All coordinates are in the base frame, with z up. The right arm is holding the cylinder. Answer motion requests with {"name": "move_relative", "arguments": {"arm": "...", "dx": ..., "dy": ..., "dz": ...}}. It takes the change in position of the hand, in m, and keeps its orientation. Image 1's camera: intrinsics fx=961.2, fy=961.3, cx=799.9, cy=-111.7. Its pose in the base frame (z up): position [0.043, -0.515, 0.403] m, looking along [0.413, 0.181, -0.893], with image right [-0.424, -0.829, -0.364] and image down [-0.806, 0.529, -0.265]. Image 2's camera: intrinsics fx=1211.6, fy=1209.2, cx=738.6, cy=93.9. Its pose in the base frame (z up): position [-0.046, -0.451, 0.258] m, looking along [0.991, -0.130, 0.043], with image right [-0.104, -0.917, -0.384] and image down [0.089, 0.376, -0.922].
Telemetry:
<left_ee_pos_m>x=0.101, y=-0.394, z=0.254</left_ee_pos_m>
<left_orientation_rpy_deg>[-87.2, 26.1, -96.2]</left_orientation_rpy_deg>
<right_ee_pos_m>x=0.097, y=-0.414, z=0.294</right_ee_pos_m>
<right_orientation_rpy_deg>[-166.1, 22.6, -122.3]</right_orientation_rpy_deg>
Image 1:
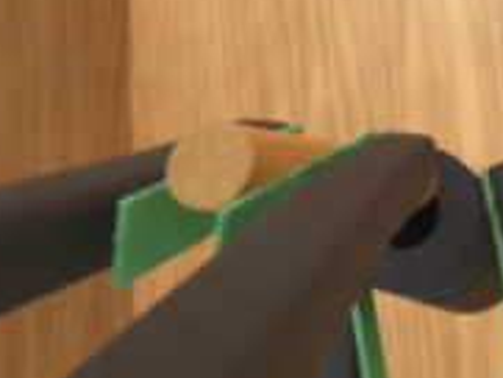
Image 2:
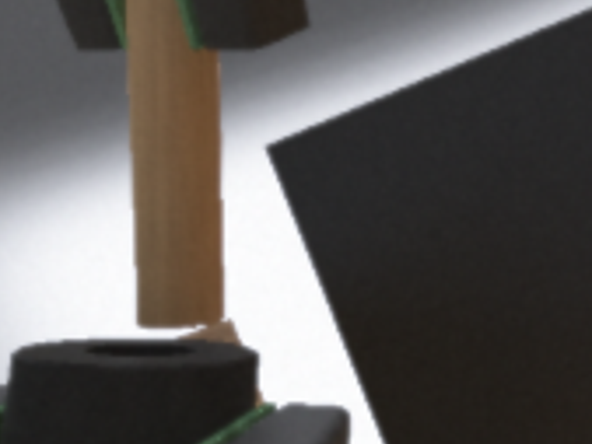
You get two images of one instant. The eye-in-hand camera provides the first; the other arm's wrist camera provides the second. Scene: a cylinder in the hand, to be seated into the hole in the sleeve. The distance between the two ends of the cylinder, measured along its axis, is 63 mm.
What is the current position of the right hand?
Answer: x=0.097, y=-0.414, z=0.294
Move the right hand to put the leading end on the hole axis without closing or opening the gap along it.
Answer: {"name": "move_relative", "arguments": {"arm": "right", "dx": -0.005, "dy": 0.002, "dz": 0.001}}
